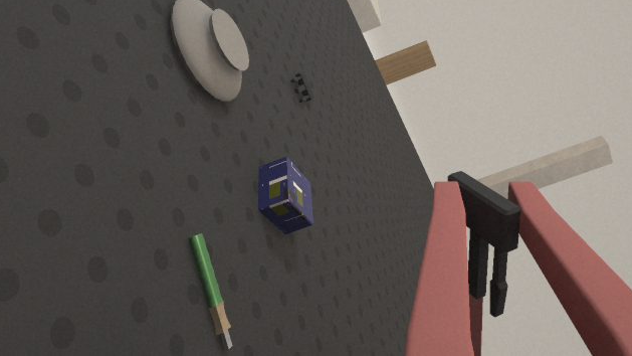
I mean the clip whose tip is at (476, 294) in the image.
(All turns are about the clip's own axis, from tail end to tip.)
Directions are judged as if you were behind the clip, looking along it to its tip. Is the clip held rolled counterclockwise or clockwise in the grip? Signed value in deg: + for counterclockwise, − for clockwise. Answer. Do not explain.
+31
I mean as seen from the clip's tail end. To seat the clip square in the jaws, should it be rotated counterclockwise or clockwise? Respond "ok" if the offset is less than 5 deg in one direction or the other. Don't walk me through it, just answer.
Clockwise
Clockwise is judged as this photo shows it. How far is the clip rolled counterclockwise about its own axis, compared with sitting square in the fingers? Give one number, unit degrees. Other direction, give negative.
+31
